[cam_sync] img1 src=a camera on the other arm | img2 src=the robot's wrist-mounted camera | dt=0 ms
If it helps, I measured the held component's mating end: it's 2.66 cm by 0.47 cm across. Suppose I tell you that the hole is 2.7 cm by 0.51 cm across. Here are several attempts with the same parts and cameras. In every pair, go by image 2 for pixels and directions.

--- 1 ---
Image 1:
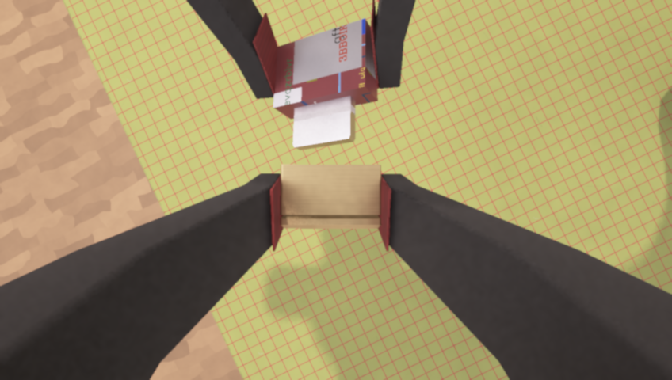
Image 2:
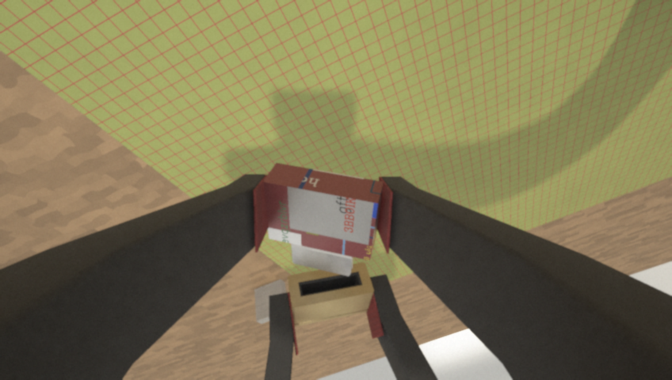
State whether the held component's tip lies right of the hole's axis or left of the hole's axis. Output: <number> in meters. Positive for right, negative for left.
-0.0044
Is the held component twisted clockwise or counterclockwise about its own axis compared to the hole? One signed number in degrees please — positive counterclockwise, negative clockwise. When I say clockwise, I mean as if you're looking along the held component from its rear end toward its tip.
-28

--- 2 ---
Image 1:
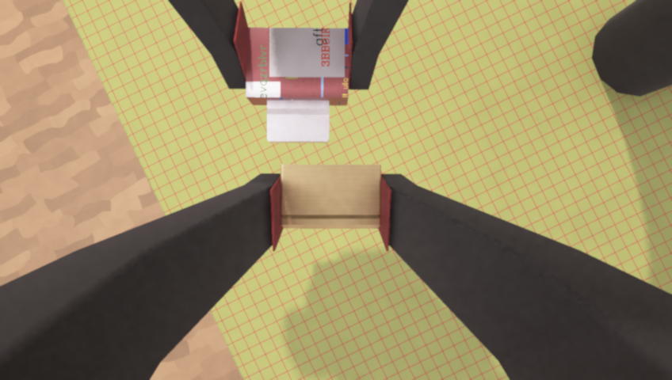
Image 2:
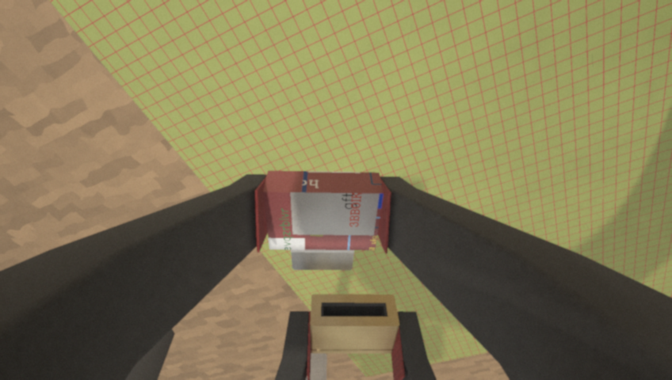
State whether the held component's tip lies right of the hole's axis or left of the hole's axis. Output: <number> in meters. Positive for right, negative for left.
-0.0152
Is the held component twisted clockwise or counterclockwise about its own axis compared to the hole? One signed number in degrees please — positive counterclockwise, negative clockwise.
0

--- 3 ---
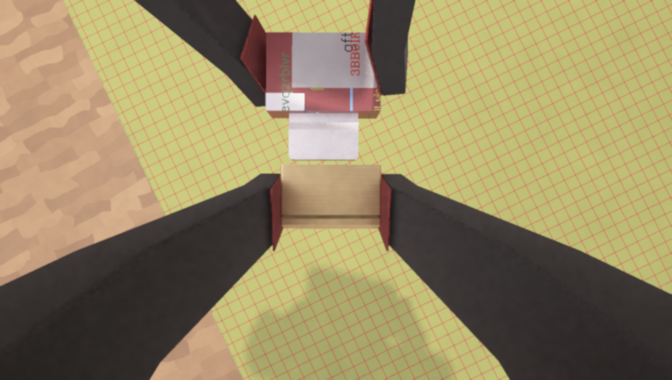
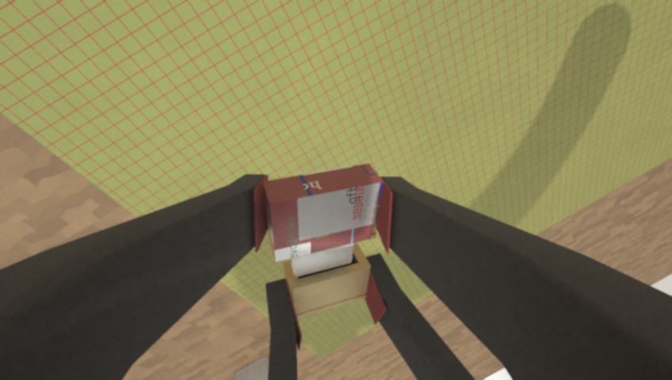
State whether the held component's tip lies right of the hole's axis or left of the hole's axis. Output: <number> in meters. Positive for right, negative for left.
-0.0020
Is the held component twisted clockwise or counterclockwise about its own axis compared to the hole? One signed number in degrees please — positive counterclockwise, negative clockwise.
-1

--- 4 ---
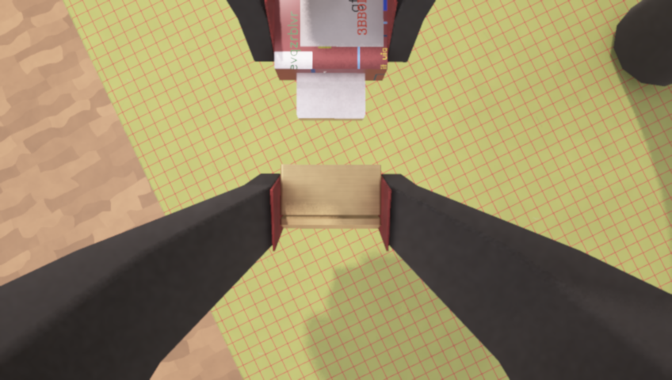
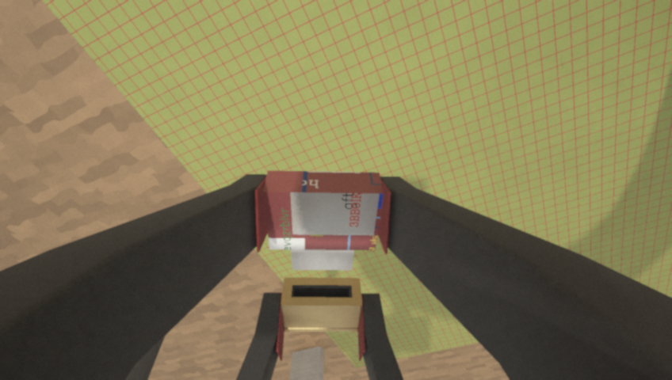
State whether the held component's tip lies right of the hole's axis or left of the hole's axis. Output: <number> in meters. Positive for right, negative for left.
0.0000
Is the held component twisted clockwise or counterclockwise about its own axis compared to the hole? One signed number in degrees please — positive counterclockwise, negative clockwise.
0

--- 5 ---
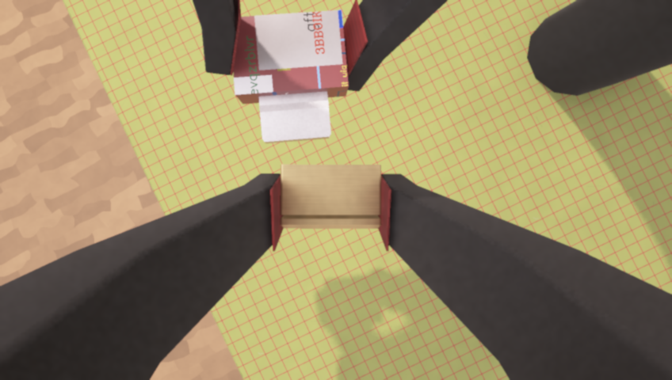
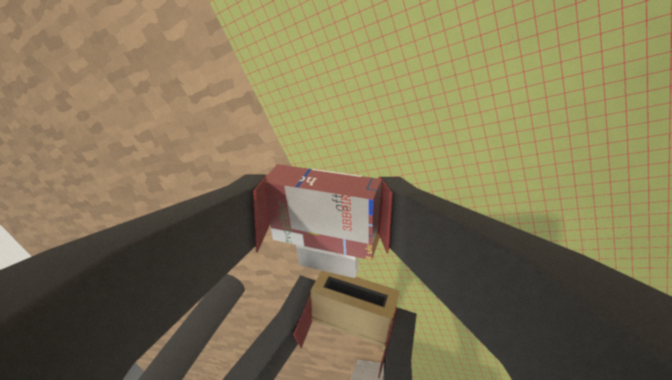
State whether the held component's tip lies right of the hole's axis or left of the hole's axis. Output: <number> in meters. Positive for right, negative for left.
-0.0128
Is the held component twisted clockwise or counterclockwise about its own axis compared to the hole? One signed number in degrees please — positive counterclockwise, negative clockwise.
2
